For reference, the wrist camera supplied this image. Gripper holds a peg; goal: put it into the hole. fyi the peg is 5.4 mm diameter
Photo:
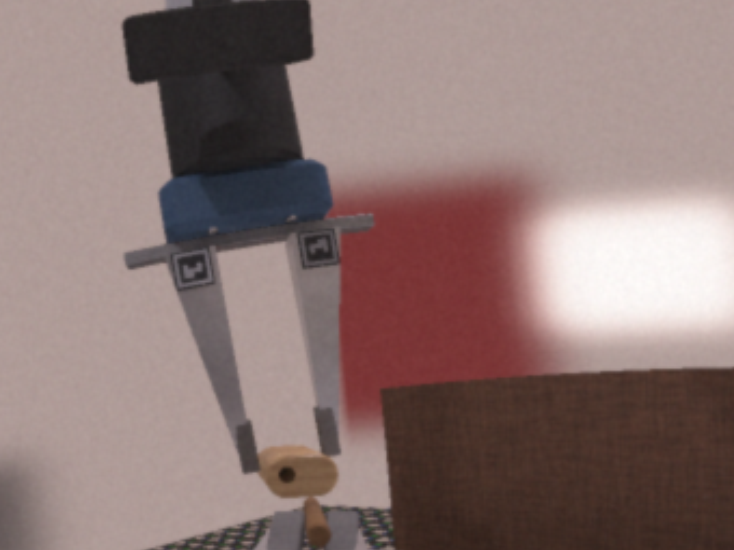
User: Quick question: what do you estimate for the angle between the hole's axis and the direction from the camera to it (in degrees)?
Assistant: 10°
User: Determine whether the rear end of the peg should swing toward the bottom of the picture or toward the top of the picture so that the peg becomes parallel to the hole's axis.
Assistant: down
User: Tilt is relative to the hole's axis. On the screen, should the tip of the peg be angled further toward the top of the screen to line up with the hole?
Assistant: Yes
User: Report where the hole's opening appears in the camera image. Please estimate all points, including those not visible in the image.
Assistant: (287, 474)
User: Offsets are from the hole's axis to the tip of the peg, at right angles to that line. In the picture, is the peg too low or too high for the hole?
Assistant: It's too low in the picture.
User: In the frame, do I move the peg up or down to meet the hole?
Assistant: up
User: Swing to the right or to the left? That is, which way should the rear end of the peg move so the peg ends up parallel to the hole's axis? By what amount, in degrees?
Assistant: right, 8°
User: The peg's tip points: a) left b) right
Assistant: b
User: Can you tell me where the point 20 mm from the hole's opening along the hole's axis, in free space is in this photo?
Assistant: (293, 480)
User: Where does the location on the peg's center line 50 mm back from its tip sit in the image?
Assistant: (316, 525)
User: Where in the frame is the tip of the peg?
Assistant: (311, 505)
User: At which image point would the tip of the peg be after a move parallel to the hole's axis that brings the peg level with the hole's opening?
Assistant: (287, 483)
